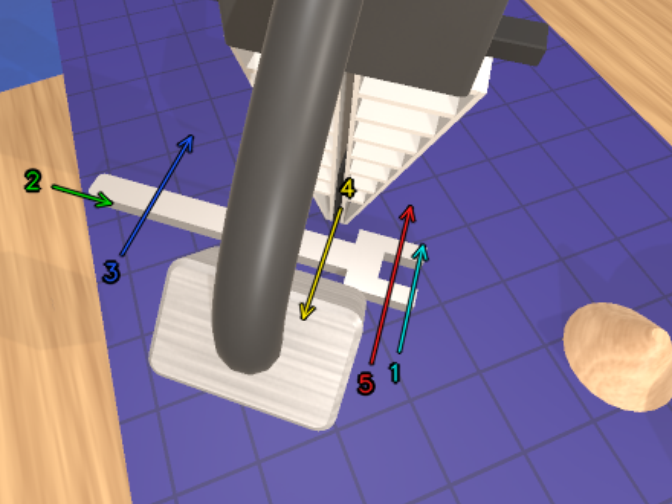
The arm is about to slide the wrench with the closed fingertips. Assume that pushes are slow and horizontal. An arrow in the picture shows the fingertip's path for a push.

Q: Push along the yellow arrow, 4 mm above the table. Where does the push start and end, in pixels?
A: From (340, 208) to (303, 317)

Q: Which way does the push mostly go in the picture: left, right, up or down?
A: down

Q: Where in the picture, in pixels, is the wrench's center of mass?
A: (263, 235)

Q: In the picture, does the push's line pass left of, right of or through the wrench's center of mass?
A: Right of it

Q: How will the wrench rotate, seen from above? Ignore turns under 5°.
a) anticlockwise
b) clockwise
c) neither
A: b
